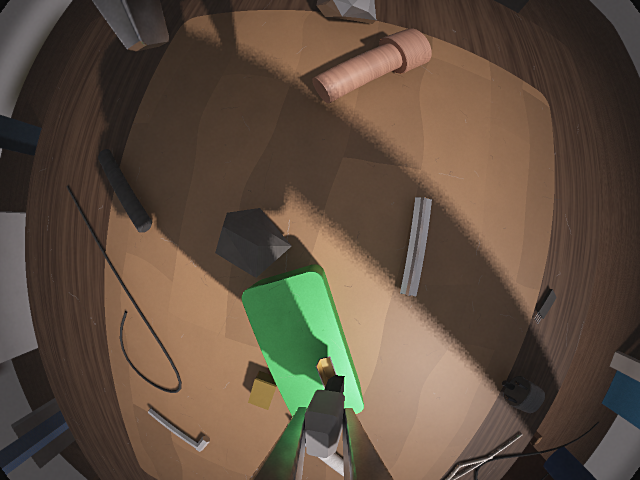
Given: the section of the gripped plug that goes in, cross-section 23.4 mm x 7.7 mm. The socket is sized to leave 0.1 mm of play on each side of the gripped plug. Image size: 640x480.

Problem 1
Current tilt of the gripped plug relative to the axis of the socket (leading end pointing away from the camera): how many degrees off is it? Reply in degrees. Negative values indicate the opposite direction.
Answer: -4
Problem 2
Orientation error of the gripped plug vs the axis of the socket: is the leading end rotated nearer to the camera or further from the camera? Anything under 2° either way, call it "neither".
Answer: nearer
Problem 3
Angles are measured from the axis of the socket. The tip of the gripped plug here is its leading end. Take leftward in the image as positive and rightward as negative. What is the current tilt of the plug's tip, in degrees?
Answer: -13°
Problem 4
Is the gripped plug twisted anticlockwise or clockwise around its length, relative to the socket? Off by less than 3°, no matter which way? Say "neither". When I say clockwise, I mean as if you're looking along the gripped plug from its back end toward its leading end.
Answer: clockwise
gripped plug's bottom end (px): (335, 392)
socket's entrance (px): (328, 376)
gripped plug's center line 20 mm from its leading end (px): (325, 421)
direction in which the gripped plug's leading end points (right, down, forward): [0.26, -0.10, 0.96]
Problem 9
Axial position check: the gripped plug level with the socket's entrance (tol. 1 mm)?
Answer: no
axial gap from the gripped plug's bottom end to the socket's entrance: 12.0 mm
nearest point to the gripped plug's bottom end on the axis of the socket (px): (328, 390)
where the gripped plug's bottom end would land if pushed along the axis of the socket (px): (335, 379)
